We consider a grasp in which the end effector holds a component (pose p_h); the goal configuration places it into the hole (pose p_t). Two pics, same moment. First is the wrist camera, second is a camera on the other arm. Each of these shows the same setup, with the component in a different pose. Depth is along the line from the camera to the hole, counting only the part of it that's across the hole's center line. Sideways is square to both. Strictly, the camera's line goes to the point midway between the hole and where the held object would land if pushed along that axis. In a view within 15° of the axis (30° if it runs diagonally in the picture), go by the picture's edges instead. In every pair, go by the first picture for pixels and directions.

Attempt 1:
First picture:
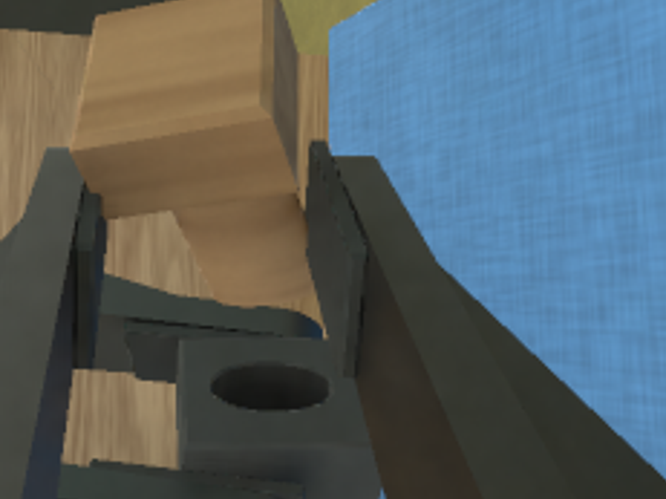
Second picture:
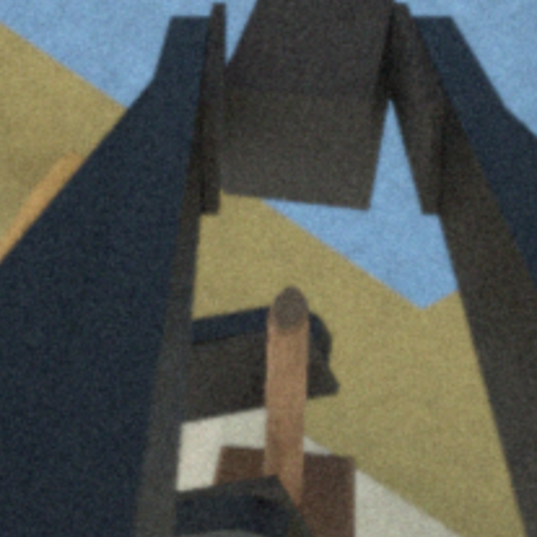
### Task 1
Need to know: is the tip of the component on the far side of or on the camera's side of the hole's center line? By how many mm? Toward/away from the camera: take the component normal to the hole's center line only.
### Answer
4.3 mm to the camera's side

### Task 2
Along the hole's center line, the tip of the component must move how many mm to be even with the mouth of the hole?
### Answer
26.5 mm

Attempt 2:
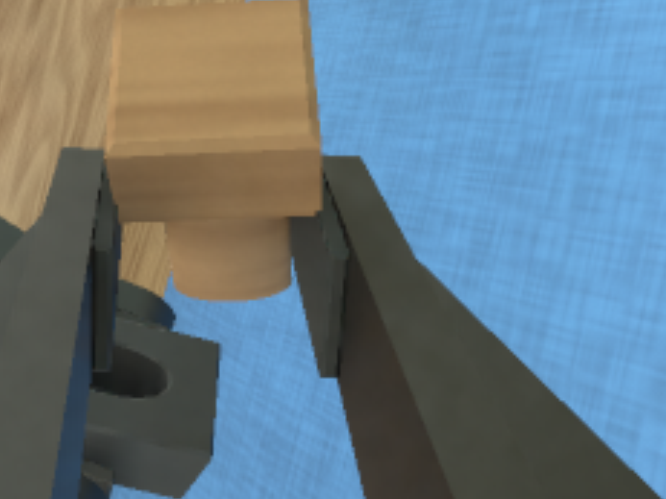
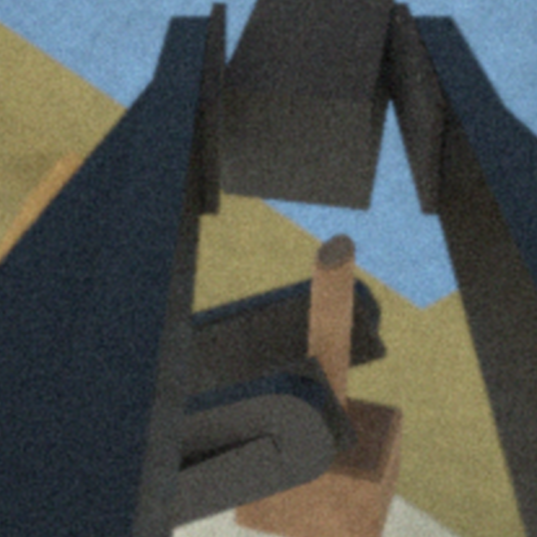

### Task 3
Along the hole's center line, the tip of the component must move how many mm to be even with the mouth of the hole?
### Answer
25.9 mm

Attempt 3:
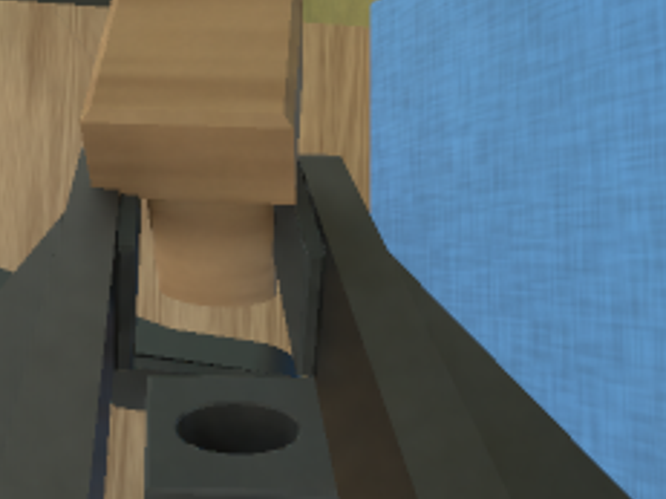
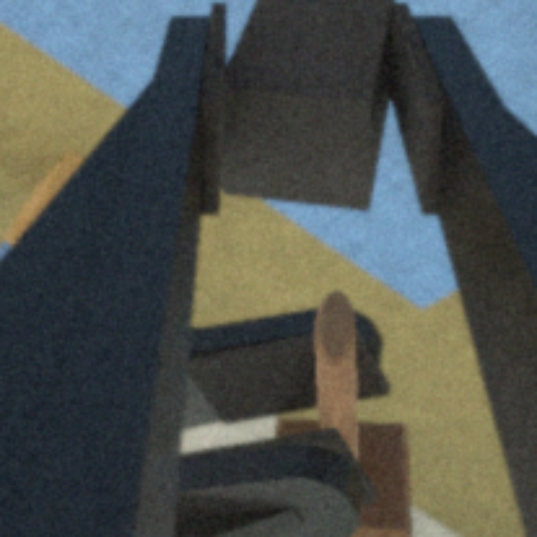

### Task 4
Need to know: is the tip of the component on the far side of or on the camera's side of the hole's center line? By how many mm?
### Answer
2.6 mm to the far side

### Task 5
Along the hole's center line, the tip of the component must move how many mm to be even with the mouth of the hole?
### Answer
27.8 mm

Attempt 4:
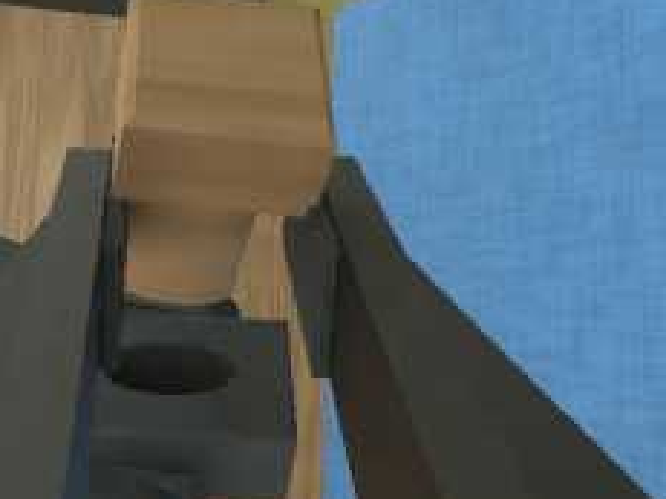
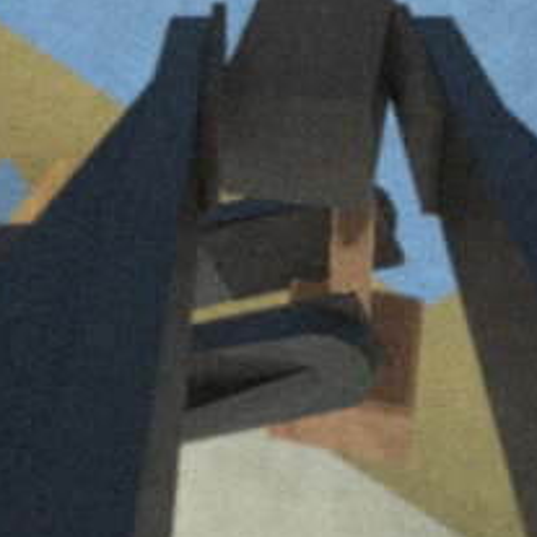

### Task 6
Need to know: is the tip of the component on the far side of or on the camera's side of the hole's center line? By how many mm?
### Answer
4.9 mm to the far side

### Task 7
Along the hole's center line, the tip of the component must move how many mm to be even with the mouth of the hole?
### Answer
10.1 mm

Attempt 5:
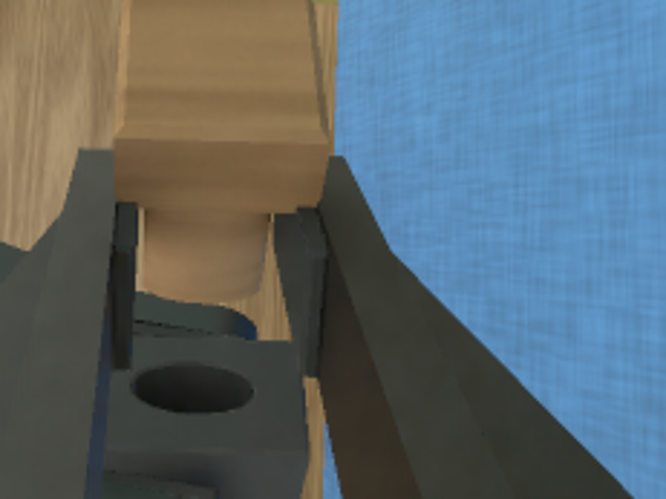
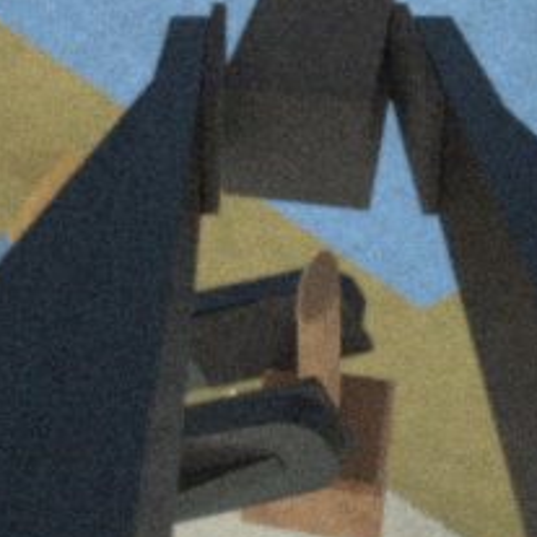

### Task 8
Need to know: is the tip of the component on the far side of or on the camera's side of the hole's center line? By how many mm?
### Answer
0.0 mm

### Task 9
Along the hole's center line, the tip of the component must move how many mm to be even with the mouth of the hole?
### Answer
24.1 mm
